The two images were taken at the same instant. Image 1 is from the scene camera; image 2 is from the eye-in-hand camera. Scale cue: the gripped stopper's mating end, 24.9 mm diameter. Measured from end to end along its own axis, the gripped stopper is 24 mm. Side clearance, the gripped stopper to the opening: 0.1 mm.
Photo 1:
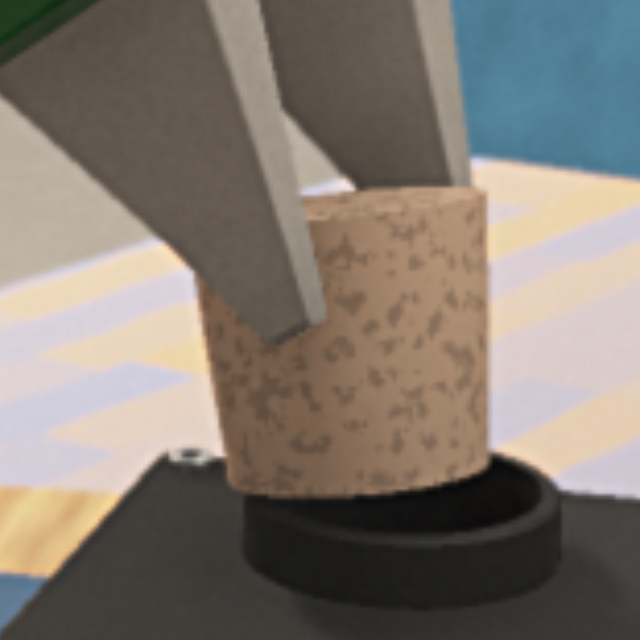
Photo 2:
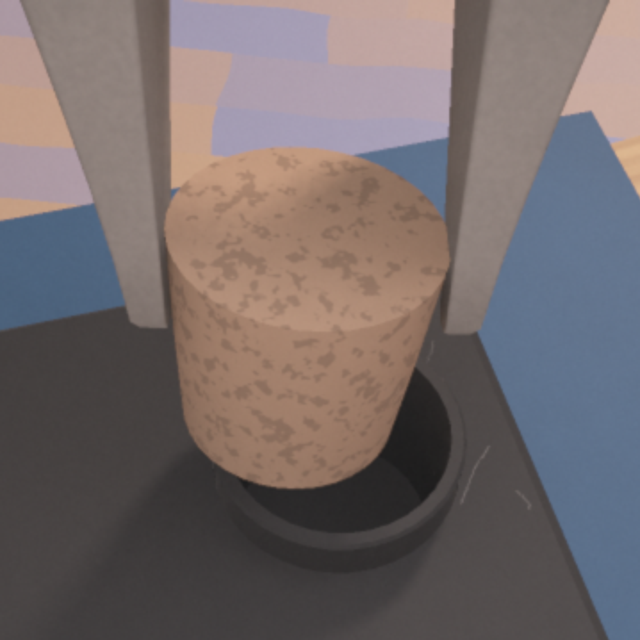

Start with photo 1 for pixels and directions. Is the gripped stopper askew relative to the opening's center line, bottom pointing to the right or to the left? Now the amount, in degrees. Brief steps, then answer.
Bottom at (358,470)
20 mm back along its center line: (337,247)
If it were straight, that would be at (363,252)
The difference has a component of 26.1 px to the left
At about 11.55 px/mm, that's 26.1 / 11.55 = 2.3 mm
Its upper end leans asin(2.3 / 20) = 7° that way, so its bottom points to the right
Answer: 7 deg right

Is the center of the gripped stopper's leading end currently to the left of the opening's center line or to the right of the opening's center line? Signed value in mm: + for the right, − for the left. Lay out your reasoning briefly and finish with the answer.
Bottom at (358,470), opening at (401,486)
Gap along the axis ≈ 2.8 mm
Pushed straight in, it lands at (357,500)
Its miss has a component of 43.5 px to the left
Scale that way ≈ 11.27 px/mm
Offset = 43.5 / 11.27 = 3.9 mm
Answer: -3.9

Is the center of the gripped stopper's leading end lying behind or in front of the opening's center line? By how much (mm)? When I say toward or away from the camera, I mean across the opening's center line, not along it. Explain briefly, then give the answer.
Photo 1: bottom at (358,470), opening at (401,486)
Photo 2: bottom at (288,405), opening at (338,431)
Let g be the gap along the axis, d the offset away from photo 1's camera, and s the offset to the right in photo 1
s ≈ -3.9 mm
In photo 1 it looks 1.2 mm out along the axis: 0.94 g + 0.33 d = 1.2
In photo 2 it looks -5.7 mm across the axis (right is positive): 0.86 d + 0.51 s = -5.7
Solving: g = 2.8 mm, d = -4.3 mm
Answer: 4.3 mm in front

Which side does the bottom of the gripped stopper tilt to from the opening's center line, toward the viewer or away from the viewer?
toward
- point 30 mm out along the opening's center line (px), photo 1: (410,160)
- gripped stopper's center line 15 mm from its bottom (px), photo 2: (300,302)
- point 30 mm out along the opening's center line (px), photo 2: (352,249)
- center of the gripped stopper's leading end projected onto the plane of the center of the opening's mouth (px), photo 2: (288,419)

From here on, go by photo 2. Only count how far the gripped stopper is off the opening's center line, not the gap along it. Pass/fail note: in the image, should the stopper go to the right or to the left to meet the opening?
To the right
